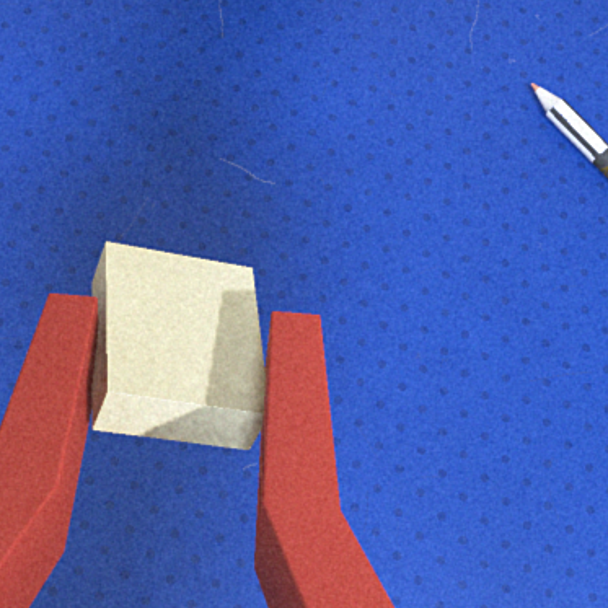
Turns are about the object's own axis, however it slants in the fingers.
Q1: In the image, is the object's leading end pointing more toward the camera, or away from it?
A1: Away
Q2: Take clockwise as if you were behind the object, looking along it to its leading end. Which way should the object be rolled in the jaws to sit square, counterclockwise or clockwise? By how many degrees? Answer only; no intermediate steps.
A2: Counterclockwise, 16°
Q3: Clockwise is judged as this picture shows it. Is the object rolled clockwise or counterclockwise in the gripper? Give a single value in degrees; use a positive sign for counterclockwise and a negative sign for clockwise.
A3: -16
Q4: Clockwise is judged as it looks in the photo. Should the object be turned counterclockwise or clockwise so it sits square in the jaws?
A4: Counterclockwise
